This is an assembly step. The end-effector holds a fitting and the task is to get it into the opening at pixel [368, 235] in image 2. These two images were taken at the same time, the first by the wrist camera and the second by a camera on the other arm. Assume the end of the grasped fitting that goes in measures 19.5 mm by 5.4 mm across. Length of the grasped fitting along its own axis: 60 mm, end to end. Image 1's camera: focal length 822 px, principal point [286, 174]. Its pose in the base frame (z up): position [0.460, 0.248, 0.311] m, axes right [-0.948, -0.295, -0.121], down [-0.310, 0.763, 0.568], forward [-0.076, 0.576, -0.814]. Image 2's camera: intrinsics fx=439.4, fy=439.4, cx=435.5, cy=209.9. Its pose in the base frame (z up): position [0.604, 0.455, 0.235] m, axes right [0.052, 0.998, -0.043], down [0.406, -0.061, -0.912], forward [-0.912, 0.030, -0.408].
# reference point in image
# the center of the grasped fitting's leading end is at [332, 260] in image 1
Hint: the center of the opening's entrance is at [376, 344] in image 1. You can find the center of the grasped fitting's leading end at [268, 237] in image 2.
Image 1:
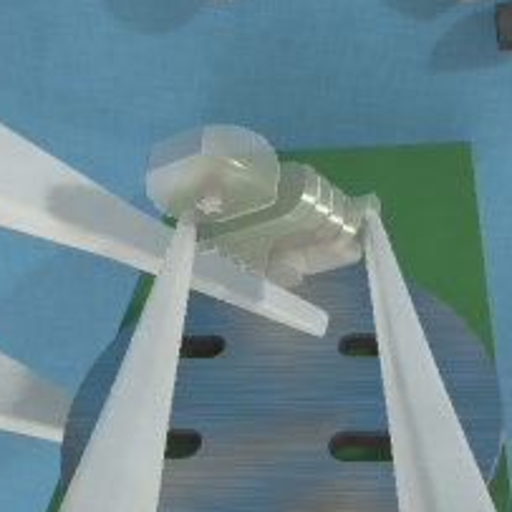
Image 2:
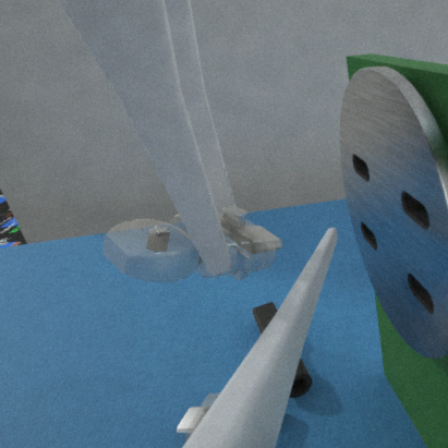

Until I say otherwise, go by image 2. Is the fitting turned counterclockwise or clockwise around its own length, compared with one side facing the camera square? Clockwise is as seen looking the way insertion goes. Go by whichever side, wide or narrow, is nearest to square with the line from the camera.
clockwise
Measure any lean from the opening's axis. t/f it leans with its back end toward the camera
true
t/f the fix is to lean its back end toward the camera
false
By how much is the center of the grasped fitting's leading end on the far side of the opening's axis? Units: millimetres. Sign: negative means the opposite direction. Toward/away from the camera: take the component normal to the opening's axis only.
-13.6
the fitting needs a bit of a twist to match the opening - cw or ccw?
ccw
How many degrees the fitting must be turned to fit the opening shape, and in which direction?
7° counterclockwise
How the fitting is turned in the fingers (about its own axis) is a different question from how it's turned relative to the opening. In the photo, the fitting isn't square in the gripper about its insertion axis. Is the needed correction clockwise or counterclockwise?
Counterclockwise
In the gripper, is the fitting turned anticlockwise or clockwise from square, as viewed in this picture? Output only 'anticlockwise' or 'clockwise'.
clockwise
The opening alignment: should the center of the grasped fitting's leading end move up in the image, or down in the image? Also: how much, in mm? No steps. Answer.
11.1 mm down
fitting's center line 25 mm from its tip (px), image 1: [273, 219]
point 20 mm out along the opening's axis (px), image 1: [371, 296]
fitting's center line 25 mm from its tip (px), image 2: [215, 243]
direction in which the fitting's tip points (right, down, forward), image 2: [0.52, -0.04, 0.85]
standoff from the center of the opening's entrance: 48.2 mm
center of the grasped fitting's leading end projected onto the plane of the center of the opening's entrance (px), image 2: [370, 212]
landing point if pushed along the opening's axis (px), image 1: [350, 385]
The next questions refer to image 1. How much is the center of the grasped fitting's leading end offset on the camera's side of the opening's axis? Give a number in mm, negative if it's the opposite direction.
14.9
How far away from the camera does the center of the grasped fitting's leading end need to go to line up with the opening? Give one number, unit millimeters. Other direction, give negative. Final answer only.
14.9
